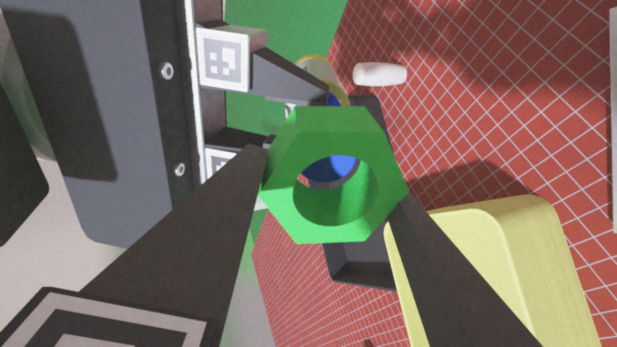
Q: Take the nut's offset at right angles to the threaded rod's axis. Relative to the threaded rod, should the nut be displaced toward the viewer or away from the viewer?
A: Away from the viewer

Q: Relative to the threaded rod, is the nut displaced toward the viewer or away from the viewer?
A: Toward the viewer

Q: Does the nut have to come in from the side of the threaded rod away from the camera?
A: No

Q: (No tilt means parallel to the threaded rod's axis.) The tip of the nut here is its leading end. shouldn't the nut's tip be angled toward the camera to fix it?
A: no

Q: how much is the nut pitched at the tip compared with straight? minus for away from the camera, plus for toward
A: +2°

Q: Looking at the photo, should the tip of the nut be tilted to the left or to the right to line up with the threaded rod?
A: To the right.
